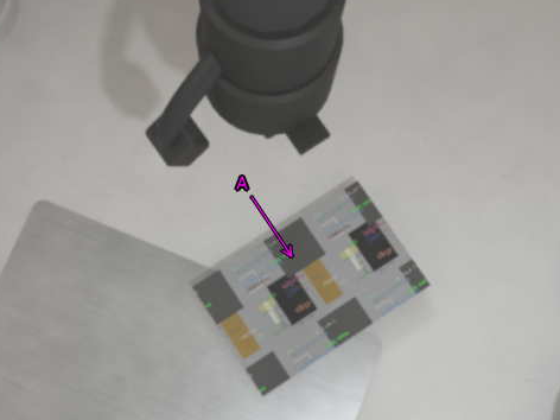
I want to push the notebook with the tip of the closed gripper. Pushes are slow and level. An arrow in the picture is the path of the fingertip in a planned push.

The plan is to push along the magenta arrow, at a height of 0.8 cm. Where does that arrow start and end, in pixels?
From (251, 196) to (291, 256)

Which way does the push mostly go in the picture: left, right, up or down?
down

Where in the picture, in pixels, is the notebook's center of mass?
(310, 287)

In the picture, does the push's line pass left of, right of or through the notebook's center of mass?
Through it

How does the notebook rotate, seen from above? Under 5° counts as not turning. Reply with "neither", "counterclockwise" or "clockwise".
neither
